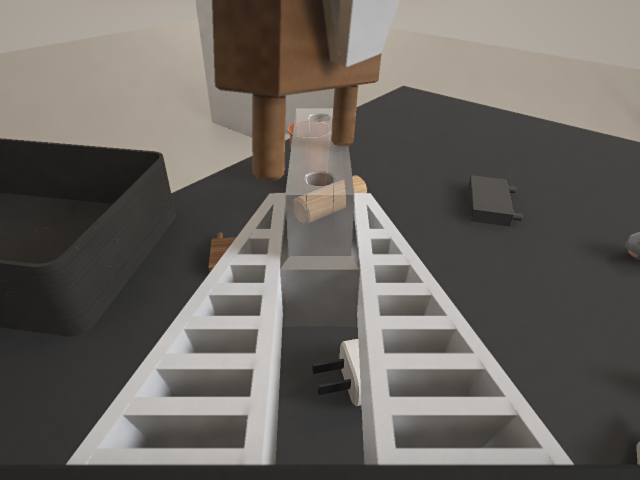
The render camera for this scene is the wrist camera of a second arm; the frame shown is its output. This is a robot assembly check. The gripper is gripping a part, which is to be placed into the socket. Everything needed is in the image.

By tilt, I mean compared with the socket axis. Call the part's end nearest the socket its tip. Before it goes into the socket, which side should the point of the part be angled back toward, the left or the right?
It should be angled back toward the right.
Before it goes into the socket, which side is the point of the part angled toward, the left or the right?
It's angled toward the left.
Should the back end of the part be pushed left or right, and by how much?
Left, 3.6°
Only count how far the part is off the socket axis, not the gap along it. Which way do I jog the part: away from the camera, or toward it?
away
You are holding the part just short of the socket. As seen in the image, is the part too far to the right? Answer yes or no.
No
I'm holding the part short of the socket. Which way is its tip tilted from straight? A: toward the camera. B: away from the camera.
A
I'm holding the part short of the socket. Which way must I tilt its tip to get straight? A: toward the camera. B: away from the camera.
B
